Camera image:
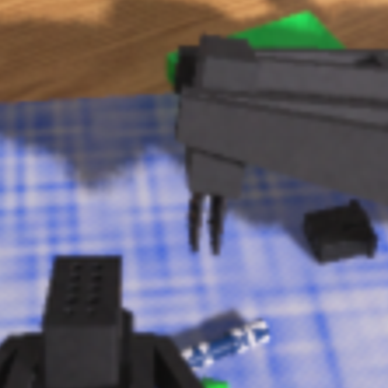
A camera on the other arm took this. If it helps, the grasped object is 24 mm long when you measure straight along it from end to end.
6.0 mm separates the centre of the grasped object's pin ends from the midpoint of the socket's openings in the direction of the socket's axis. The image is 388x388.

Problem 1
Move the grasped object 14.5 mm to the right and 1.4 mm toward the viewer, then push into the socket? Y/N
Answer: No. That move goes the wrong way. Tilt the grasped object's tail end 7 degrees to the left and 7 degrees toward the viewer, pivoting on its tip. Shift the grasped object 14.5 mm to the left and 1.4 mm toward the viewer. Then push it straight in.
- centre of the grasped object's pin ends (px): (202, 237)
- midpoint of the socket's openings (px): (83, 288)
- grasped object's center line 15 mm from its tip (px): (219, 118)
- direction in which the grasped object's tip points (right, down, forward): [-0.12, 0.98, 0.18]
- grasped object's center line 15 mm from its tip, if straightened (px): (203, 123)
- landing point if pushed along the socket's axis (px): (202, 280)
